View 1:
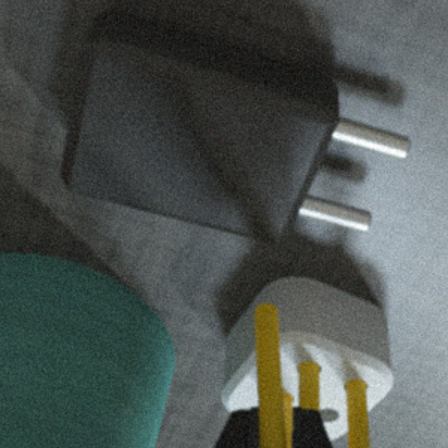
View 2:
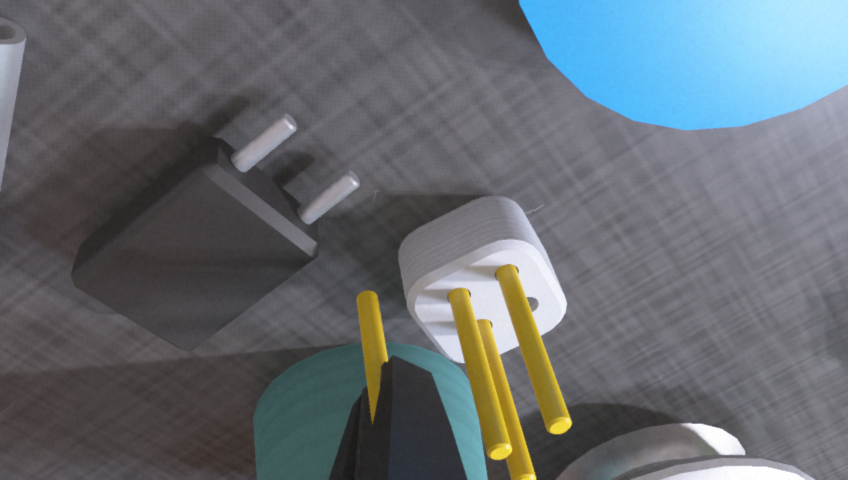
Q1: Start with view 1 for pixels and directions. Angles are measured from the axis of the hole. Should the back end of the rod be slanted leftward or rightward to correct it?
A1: It should be slanted leftward.
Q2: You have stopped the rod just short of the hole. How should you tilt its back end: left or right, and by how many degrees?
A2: Left, 4°
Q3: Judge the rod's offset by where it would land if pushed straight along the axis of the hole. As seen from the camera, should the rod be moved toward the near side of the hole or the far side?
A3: far
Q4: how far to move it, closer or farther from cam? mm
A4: farther, 35.5 mm
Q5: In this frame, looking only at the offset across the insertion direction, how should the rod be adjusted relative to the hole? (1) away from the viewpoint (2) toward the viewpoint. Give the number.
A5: 1
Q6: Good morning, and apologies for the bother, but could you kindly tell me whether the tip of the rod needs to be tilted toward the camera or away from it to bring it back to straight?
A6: Toward
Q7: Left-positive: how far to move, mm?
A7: -13.6 mm
